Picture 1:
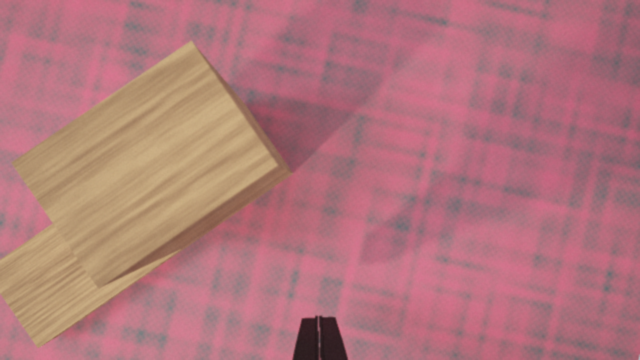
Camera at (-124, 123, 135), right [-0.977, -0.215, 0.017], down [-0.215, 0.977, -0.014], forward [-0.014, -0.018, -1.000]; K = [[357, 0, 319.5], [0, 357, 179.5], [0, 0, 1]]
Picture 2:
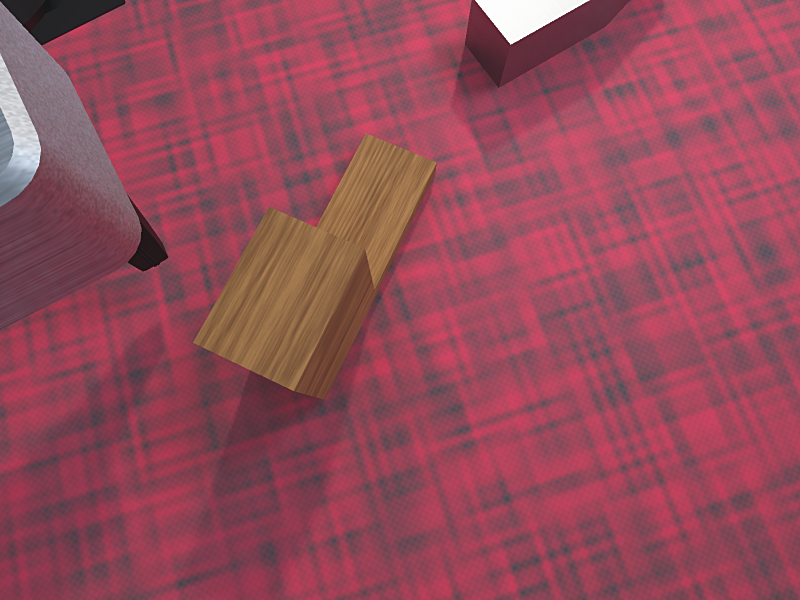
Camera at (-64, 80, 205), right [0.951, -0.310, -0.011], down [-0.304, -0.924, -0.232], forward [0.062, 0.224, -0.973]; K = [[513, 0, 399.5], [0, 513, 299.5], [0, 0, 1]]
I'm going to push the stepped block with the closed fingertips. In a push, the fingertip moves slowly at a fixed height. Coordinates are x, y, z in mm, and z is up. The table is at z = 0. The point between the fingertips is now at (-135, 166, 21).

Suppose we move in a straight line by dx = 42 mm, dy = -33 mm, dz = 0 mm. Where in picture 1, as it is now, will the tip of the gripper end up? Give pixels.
(212, 196)

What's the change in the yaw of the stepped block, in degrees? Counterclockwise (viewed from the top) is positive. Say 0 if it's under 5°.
9

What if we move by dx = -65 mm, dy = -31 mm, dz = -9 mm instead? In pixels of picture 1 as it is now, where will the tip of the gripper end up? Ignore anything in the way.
(520, 267)

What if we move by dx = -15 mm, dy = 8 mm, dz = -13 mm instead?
(354, 340)

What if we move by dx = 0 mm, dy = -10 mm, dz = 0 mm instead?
(325, 293)

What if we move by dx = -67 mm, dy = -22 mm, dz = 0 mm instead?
(536, 301)

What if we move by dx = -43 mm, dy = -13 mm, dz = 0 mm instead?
(457, 313)
